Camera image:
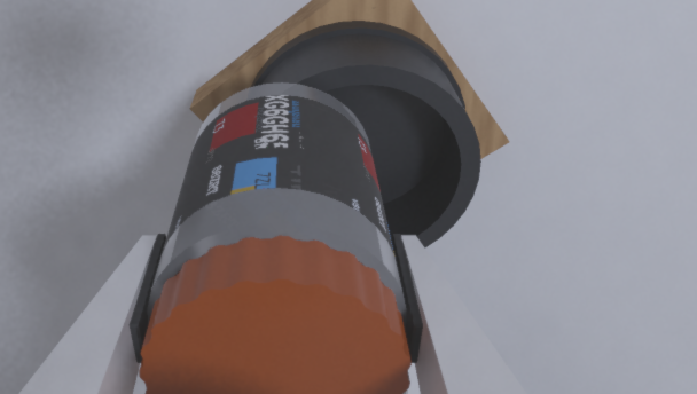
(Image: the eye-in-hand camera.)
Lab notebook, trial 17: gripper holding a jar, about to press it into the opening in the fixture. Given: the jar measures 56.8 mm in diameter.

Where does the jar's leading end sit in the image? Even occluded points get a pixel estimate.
[282, 161]
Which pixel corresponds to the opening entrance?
[359, 176]
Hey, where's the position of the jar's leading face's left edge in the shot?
[201, 166]
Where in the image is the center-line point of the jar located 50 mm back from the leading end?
[279, 267]
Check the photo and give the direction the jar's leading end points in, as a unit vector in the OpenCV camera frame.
[0.00, -0.51, 0.86]
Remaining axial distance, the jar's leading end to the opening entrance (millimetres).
2.8 mm
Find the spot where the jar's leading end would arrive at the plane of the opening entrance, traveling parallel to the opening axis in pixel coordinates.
[282, 156]
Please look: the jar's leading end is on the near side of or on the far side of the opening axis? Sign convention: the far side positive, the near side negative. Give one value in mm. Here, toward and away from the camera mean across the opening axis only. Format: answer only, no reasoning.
-9.3
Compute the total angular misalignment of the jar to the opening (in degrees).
1°
